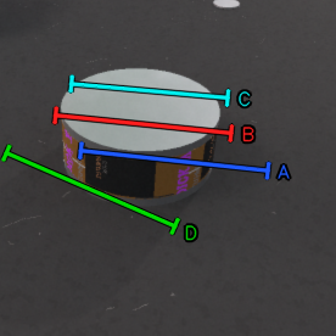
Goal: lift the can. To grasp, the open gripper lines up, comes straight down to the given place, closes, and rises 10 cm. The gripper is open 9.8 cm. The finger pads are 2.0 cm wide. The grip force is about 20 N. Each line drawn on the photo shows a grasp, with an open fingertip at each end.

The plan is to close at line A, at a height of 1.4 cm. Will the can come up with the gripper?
No.
